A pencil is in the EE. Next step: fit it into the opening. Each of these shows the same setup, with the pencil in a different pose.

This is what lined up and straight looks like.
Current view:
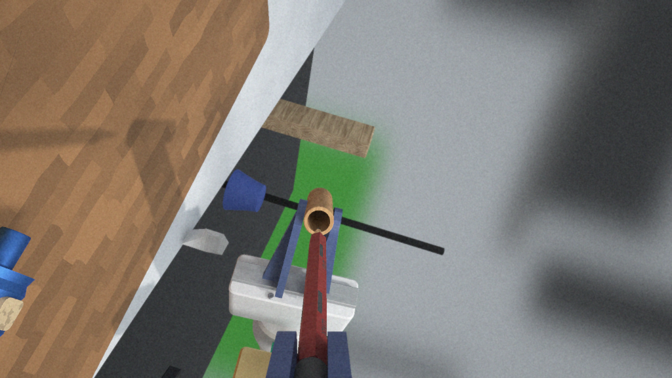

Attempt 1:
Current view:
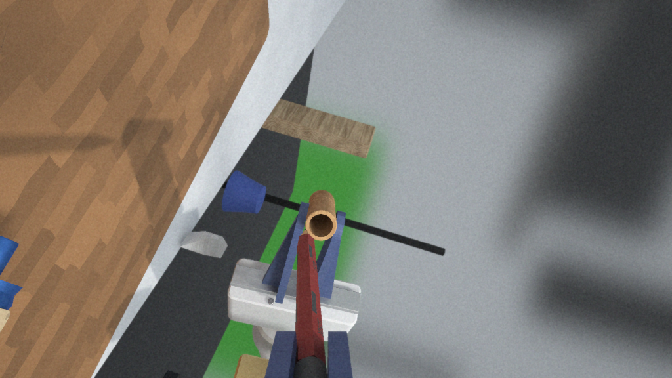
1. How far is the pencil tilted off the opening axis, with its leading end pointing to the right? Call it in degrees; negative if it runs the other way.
-3
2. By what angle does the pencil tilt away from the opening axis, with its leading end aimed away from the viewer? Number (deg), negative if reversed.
1
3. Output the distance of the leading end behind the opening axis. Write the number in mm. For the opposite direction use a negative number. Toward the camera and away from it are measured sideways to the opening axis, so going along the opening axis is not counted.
2.1

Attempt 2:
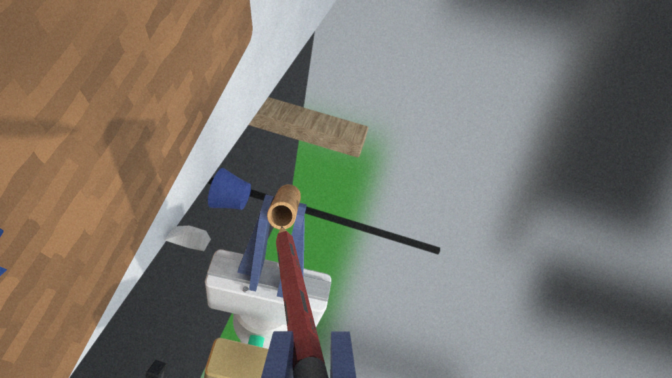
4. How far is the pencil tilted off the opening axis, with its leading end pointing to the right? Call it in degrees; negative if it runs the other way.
-8
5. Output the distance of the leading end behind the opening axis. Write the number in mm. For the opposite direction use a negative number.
-2.4

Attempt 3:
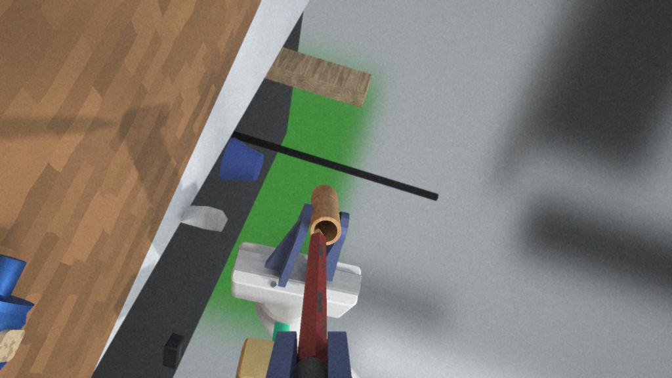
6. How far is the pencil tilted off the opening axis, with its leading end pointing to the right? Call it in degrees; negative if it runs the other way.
1
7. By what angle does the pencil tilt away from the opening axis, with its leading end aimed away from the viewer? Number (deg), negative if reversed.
7
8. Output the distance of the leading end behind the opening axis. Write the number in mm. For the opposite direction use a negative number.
-3.4

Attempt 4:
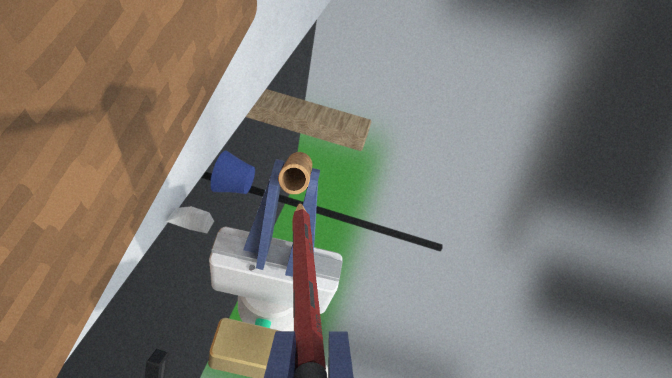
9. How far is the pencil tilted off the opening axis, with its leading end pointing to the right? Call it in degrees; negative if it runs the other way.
-4
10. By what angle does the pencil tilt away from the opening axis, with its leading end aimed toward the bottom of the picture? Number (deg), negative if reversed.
-7
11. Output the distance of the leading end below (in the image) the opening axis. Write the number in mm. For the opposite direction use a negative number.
10.1

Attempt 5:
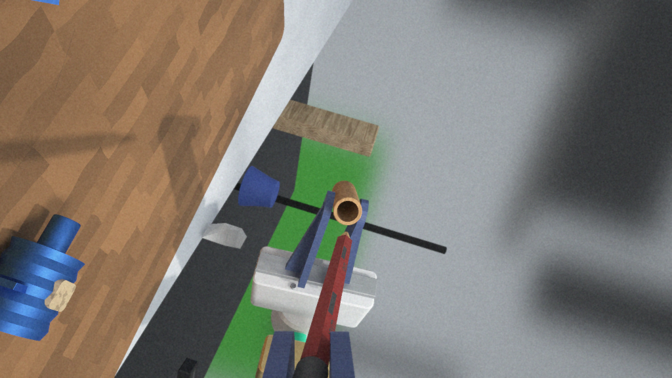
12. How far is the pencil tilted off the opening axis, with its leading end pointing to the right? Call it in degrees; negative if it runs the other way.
7
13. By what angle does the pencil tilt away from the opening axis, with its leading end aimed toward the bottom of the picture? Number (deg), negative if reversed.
1
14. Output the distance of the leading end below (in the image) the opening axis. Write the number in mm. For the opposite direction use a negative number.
3.8

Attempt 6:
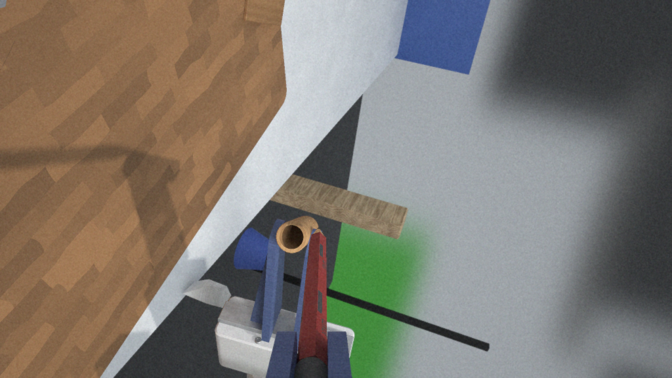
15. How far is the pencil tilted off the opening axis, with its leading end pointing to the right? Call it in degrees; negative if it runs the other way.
-5
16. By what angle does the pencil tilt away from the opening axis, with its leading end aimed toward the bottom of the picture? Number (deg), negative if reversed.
-12
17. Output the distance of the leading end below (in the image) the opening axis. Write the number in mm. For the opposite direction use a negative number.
-4.7

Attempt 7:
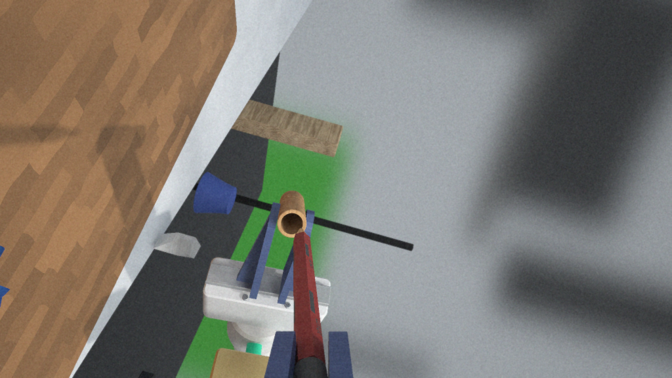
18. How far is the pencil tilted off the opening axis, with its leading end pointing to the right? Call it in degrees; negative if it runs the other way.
0
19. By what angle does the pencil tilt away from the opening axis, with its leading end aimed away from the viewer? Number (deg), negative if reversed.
0
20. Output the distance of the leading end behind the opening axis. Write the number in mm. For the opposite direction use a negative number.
-4.2
